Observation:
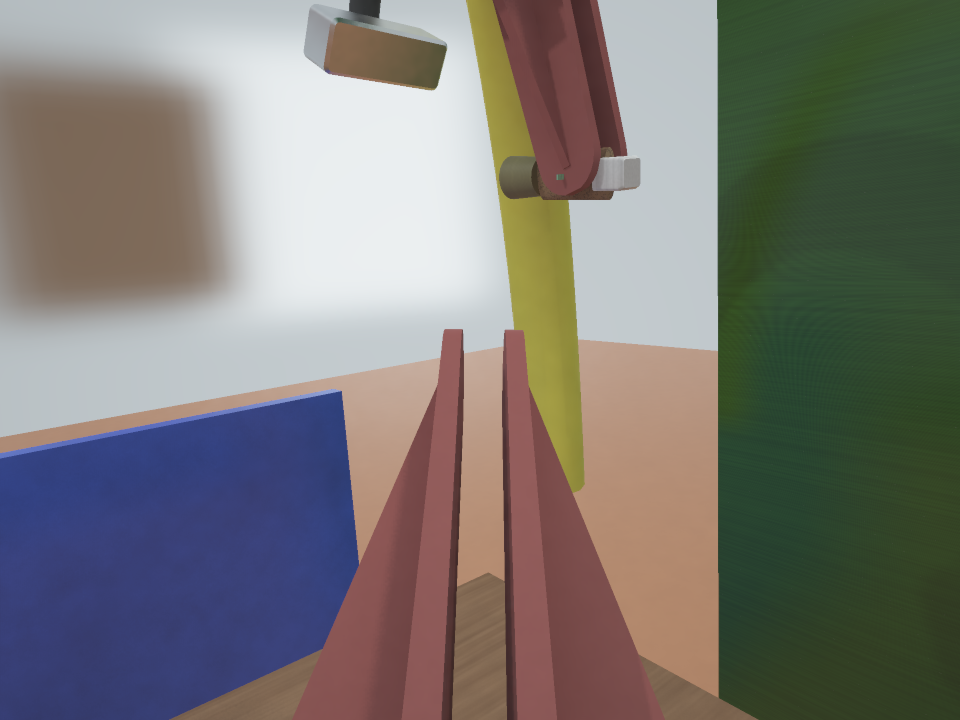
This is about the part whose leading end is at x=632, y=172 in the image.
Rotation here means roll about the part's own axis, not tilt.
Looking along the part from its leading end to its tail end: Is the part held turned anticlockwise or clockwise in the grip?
Anticlockwise
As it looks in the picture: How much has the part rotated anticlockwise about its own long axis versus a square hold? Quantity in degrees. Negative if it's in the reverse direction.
5
